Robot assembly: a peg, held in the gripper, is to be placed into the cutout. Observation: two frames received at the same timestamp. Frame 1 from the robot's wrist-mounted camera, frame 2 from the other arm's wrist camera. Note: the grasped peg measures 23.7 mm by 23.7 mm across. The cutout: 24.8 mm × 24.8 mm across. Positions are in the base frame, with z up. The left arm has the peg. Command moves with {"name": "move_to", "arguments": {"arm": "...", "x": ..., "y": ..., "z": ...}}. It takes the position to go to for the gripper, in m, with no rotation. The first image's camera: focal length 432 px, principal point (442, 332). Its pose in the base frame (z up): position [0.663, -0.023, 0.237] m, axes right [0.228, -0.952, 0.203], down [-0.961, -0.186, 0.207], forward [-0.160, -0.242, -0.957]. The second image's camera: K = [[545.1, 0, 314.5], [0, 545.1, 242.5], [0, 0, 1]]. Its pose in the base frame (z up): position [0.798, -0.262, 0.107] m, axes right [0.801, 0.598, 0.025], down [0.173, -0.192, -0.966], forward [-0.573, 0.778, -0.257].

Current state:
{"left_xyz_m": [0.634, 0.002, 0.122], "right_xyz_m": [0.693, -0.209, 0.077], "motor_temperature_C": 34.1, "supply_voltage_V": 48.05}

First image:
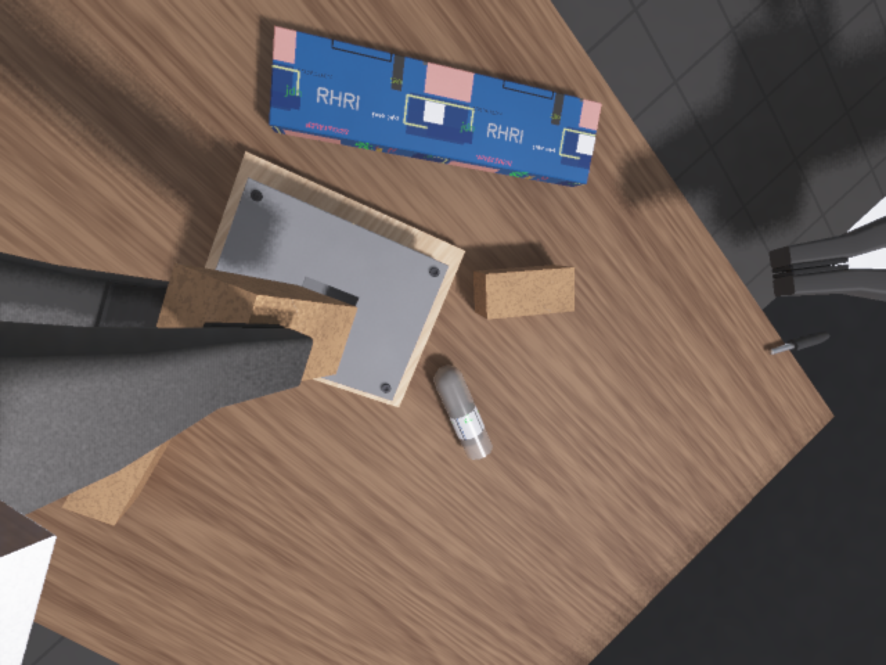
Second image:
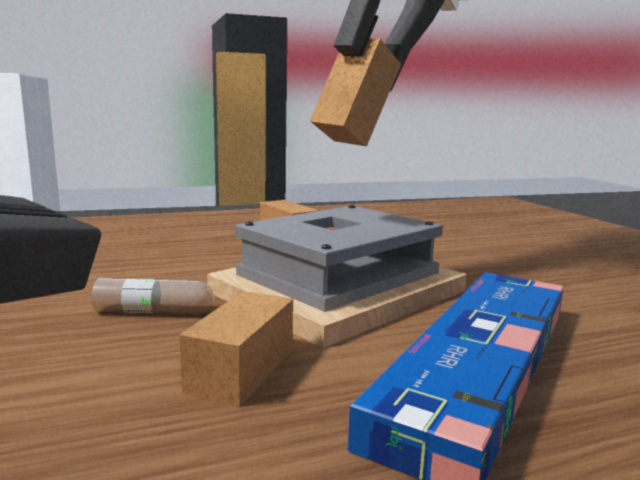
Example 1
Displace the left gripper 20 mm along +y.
{"name": "move_to", "arguments": {"arm": "left", "x": 0.634, "y": 0.022, "z": 0.122}}
